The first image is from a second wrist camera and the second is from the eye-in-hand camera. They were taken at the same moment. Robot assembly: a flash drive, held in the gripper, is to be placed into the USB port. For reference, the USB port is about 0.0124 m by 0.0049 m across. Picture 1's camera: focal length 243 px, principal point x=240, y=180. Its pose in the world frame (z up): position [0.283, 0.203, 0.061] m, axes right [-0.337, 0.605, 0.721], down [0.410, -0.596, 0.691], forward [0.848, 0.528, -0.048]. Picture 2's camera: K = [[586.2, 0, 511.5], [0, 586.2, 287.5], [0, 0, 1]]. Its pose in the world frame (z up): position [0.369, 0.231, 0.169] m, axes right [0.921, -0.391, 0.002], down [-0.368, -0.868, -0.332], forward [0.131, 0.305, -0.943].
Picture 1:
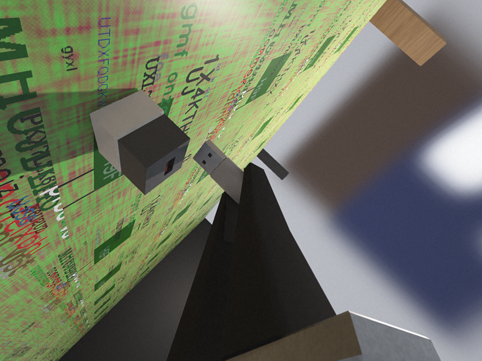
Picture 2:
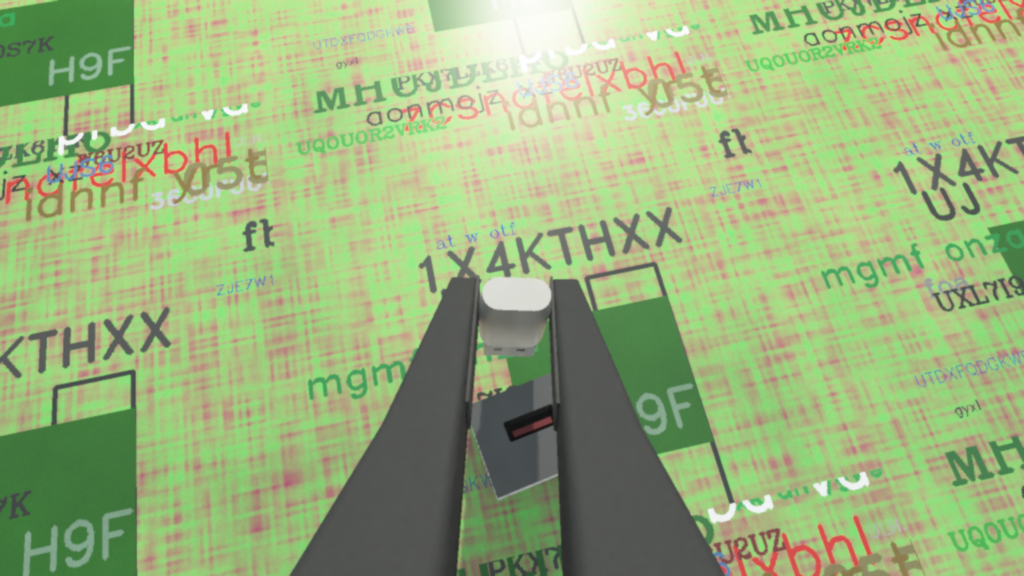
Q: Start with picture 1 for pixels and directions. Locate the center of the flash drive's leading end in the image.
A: x=200, y=148
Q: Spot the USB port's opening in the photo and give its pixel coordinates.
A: x=169, y=166
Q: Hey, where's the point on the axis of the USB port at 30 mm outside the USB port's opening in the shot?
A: x=219, y=215
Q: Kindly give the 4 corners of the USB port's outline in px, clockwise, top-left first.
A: x=166, y=162, x=175, y=156, x=172, y=170, x=163, y=176
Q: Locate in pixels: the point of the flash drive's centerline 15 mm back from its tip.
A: x=223, y=170
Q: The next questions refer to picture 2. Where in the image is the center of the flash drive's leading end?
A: x=508, y=347
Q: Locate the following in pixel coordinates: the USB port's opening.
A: x=531, y=422
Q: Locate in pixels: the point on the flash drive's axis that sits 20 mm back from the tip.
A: x=512, y=320
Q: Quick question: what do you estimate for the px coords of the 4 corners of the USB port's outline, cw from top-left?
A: x=502, y=422, x=551, y=403, x=559, y=423, x=510, y=442
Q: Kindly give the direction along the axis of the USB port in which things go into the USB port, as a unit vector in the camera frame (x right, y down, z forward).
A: [0.00, 0.33, 0.94]
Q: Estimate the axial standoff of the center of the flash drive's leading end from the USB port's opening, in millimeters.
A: 1.5
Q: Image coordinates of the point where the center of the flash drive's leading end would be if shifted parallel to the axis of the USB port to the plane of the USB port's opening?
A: x=508, y=348
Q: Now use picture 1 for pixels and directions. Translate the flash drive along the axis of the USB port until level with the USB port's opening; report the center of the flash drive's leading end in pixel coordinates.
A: x=198, y=146
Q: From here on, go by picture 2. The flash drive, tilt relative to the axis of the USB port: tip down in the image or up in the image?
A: Down
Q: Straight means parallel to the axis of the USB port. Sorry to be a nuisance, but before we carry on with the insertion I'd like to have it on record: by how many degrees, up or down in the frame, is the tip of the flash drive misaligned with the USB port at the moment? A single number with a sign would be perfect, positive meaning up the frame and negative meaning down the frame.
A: -2°
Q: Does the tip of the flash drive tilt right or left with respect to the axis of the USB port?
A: Left
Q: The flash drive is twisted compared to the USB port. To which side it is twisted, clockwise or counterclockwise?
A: Clockwise
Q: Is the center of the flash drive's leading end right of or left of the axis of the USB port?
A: Left
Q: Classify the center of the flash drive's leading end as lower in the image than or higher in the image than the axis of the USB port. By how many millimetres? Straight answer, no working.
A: 17.7 mm higher
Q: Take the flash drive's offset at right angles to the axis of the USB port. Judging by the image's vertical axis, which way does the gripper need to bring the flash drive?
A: Down
